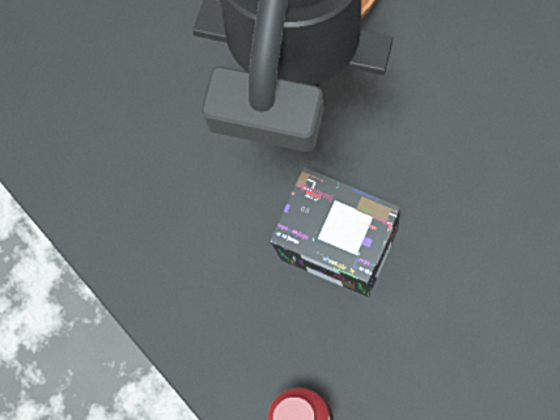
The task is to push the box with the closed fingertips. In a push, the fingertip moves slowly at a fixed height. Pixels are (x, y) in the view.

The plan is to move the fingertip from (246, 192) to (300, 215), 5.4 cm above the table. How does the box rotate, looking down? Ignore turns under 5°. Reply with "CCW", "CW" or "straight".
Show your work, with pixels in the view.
In the view, it goes mostly right.
The center of mass is at (337, 235). Projected to the push's height, it's at (336, 230).
The push's line passes through the center of mass.
Pushing right, through the center of mass, slides it with almost no turn.
Answer: straight
